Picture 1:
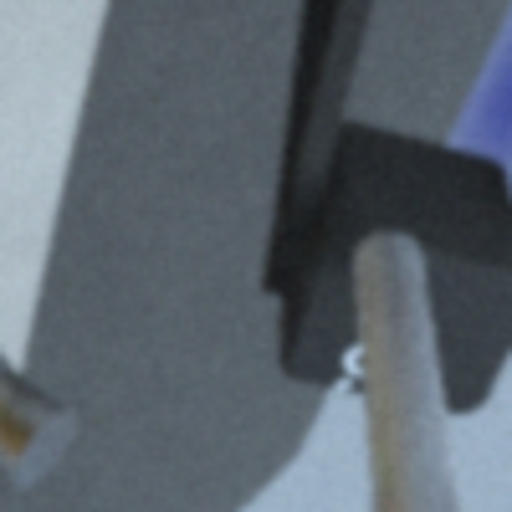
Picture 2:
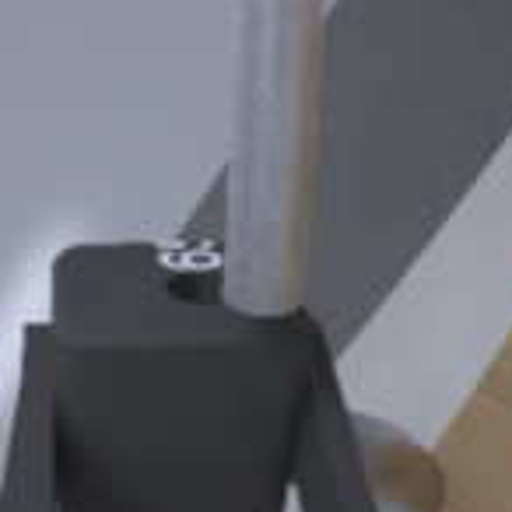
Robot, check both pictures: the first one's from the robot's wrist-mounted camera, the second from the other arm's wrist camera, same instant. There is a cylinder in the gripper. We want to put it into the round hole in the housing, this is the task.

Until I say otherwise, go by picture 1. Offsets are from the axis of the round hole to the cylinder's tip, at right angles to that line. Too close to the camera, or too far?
Too close.
